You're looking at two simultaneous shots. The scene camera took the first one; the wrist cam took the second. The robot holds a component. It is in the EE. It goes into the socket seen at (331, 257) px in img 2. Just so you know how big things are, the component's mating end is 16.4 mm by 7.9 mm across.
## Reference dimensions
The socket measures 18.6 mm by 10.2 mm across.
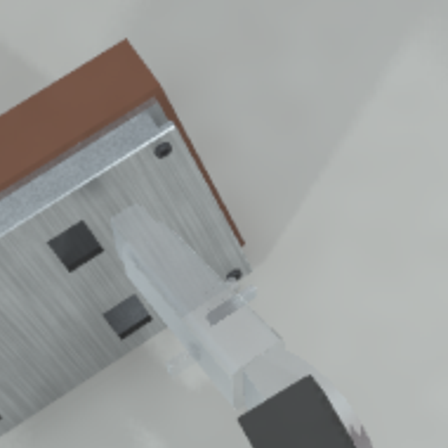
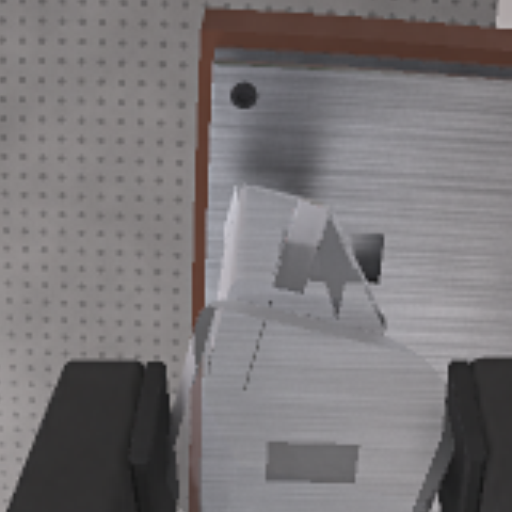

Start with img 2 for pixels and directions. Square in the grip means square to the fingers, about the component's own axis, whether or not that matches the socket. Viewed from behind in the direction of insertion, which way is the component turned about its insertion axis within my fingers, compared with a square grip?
Clockwise
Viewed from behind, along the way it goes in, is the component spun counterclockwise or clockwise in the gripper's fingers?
clockwise
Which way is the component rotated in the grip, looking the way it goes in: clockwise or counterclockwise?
clockwise
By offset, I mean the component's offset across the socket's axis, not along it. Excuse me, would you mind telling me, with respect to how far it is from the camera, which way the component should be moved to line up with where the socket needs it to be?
Farther from the camera
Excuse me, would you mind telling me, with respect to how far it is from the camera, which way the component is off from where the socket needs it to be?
Too near the camera
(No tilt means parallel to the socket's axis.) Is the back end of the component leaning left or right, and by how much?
Right, 2°
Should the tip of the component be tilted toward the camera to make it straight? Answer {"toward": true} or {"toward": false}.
{"toward": true}
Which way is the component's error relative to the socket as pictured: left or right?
Left
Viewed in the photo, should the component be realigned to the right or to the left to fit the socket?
Right
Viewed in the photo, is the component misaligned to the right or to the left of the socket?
Left
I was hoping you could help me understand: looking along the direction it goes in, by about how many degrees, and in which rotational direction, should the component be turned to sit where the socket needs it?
13° counterclockwise
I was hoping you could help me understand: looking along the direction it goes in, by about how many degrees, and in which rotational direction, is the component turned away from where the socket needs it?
13° clockwise
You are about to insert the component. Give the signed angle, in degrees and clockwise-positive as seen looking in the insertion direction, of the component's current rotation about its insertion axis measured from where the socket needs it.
+13°
